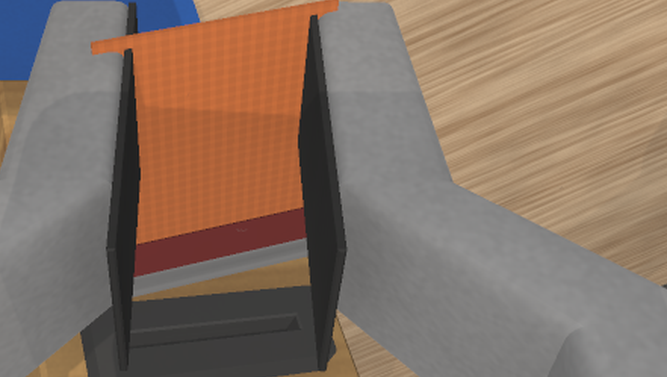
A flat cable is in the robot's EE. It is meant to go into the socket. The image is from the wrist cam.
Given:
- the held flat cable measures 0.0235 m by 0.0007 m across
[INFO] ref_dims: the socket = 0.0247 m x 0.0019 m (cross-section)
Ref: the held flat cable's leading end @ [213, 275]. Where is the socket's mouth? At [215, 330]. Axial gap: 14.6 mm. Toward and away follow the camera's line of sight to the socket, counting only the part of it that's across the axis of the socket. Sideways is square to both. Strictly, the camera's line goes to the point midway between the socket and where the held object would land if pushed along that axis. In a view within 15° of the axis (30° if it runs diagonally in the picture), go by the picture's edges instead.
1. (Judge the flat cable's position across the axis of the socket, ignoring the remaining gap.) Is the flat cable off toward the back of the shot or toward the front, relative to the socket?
Toward the front
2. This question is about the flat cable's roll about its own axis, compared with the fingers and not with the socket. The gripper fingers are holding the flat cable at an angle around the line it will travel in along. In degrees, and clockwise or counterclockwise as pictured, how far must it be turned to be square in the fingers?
15 degrees, clockwise
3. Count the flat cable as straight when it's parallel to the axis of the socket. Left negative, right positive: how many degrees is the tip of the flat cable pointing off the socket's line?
16°
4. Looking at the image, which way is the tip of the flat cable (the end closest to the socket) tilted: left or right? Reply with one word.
right
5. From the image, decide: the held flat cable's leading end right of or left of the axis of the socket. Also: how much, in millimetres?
3.6 mm left
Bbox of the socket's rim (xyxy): [124, 314, 300, 347]
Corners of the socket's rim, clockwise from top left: [124, 332], [296, 314], [300, 327], [127, 347]
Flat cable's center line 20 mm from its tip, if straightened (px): [269, 177]
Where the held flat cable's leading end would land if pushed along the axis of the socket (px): [180, 334]
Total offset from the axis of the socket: 4.9 mm
